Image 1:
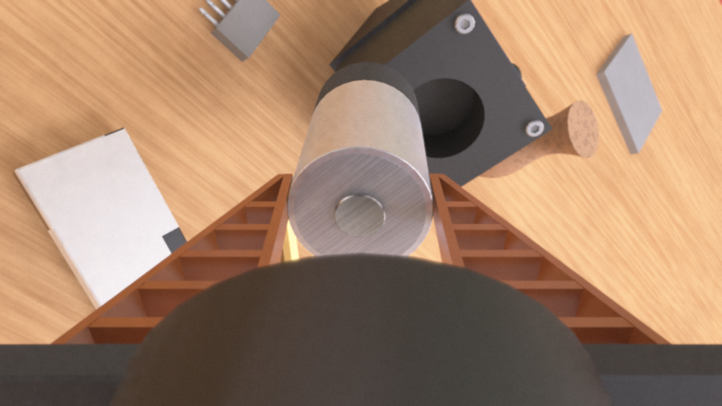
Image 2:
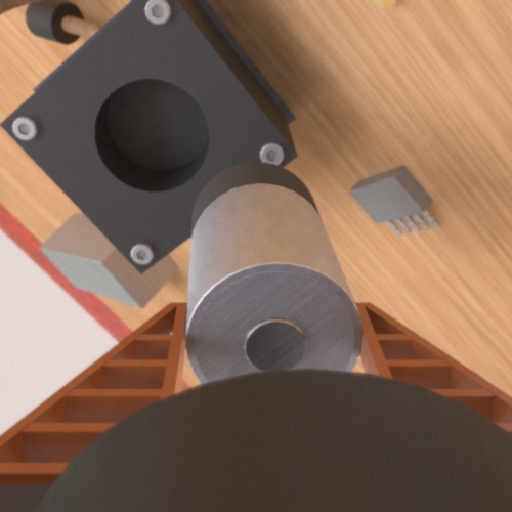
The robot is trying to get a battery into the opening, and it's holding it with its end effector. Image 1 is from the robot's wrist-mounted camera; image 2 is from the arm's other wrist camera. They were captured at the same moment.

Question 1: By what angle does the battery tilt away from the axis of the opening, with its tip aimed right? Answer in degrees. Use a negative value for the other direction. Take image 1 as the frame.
1.9
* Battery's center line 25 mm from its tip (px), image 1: [364, 145]
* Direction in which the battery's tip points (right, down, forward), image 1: [0.04, -0.53, 0.85]
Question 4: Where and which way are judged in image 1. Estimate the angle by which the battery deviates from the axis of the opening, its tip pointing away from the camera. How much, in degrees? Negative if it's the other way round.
1.0
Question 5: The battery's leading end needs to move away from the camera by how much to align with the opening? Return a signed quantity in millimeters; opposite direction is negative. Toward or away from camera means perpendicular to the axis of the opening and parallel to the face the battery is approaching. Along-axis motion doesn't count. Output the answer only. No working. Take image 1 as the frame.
21
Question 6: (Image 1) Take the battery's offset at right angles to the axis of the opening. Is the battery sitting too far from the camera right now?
No
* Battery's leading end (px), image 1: [367, 111]
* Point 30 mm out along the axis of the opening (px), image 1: [453, 155]
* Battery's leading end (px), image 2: [254, 222]
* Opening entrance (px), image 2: [152, 137]
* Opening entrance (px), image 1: [441, 120]
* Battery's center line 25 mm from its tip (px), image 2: [261, 262]
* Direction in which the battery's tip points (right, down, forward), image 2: [-0.04, -0.44, 0.90]
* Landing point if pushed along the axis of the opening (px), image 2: [252, 187]
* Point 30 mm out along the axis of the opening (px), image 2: [139, 167]
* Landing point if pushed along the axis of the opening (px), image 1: [366, 82]
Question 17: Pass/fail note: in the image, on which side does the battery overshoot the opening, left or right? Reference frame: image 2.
Right
